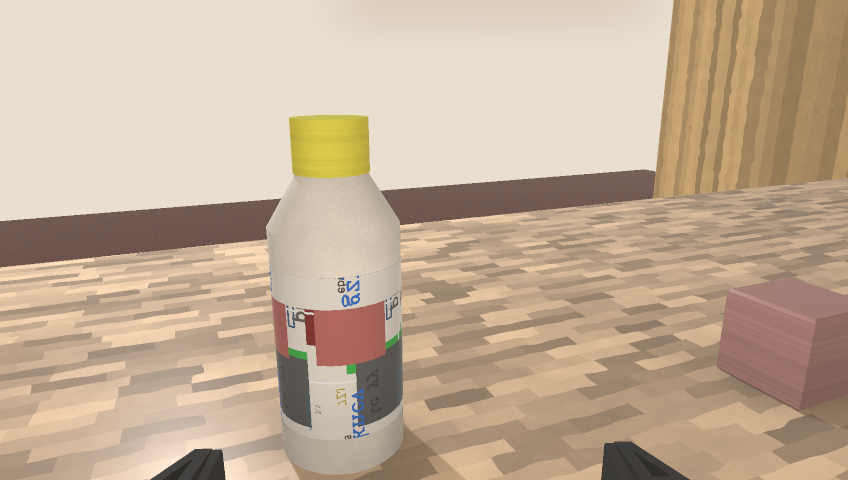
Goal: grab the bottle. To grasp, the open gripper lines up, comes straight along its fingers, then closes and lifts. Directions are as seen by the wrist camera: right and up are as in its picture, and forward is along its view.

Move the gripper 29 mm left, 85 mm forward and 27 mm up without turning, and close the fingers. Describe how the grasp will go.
It's held firmly, and lifts cleanly.
